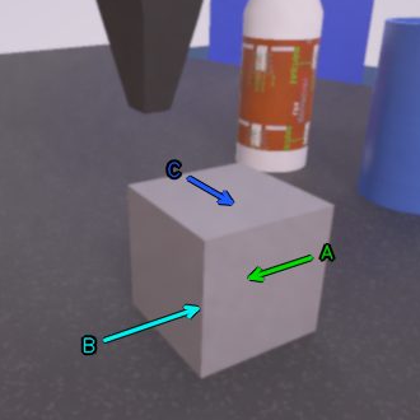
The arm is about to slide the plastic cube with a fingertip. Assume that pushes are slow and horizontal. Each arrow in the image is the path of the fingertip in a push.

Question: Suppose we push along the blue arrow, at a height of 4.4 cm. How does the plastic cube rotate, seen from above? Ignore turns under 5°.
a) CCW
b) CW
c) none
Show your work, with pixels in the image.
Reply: The push goes from (189, 178) to (230, 202).
In the image, it goes mostly right.
The center of mass is at (223, 259). Projected to the push's height, it's at (225, 218).
The push's line passes above the center of mass.
Pushing right, above the center of mass, turns it clockwise.
Answer: b
